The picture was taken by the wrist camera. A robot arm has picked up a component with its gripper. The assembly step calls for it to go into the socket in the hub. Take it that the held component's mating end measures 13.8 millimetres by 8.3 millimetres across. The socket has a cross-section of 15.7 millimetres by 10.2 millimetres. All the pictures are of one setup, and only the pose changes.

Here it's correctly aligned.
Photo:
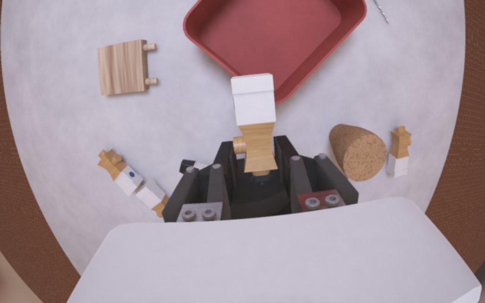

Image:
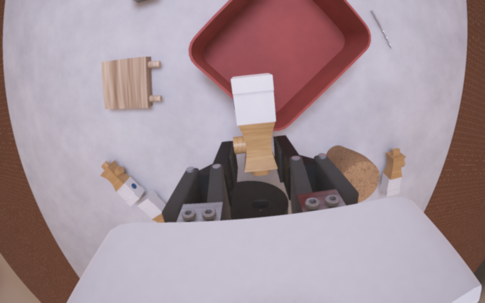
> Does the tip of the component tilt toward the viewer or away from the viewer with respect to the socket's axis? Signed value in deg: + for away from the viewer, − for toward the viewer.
0
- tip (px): [261, 172]
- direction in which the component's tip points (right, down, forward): [0.12, 0.91, 0.39]

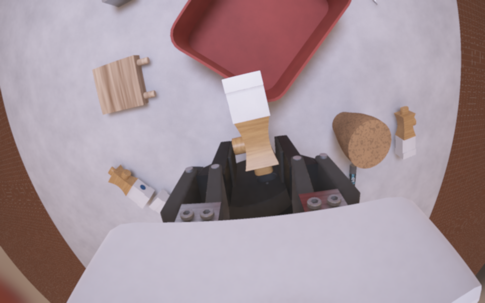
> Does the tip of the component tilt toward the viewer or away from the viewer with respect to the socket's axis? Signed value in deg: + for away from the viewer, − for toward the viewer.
-9
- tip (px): [264, 172]
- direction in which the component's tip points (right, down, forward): [0.23, 0.94, 0.24]

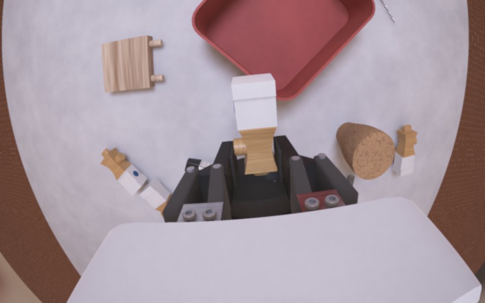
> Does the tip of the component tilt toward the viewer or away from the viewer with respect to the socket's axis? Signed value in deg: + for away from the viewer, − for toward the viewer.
+8
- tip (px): [261, 172]
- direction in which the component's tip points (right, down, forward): [0.12, 0.85, 0.51]

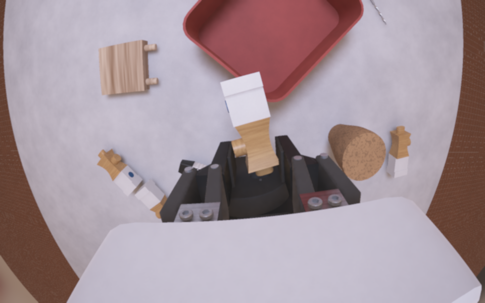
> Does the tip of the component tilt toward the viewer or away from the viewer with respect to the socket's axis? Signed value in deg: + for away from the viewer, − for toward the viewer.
-2
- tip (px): [264, 172]
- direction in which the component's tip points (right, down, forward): [0.27, 0.91, 0.31]

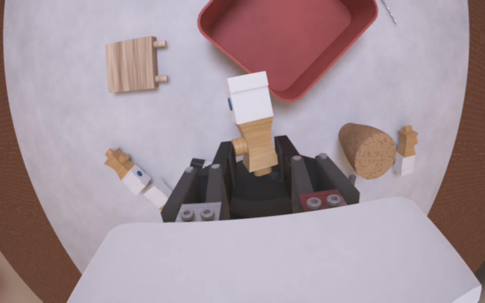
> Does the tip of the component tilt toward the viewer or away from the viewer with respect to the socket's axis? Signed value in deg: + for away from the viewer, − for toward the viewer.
-6
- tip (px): [263, 172]
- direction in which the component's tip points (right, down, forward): [0.21, 0.94, 0.28]

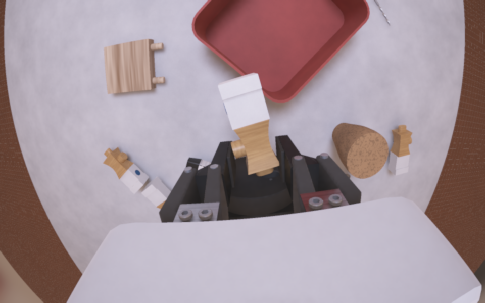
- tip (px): [264, 172]
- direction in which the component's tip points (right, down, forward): [0.29, 0.88, 0.37]

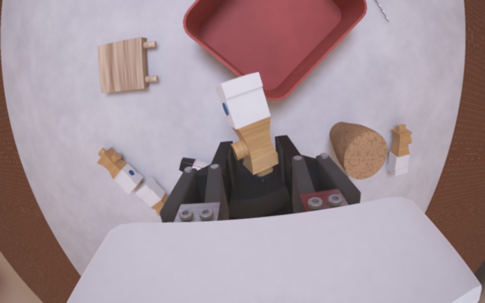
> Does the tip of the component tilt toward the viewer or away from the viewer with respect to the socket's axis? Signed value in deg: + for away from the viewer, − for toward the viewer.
-1
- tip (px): [265, 172]
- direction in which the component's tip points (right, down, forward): [0.30, 0.89, 0.35]
